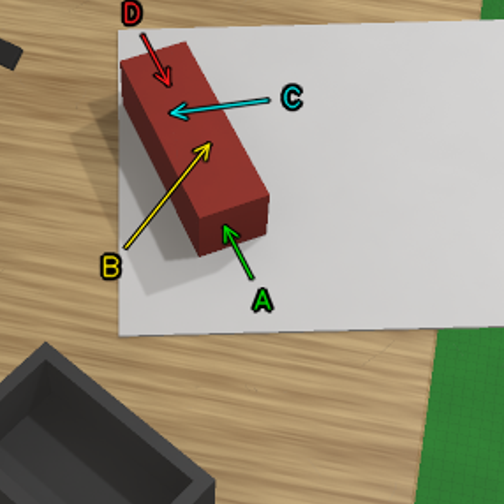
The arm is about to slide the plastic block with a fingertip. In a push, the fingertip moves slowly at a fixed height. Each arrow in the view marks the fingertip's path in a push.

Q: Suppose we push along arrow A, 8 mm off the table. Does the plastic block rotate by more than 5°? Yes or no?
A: No

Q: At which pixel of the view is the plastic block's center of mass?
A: [192, 146]

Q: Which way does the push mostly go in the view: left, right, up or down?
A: up

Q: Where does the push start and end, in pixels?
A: From [251, 278] to [225, 226]
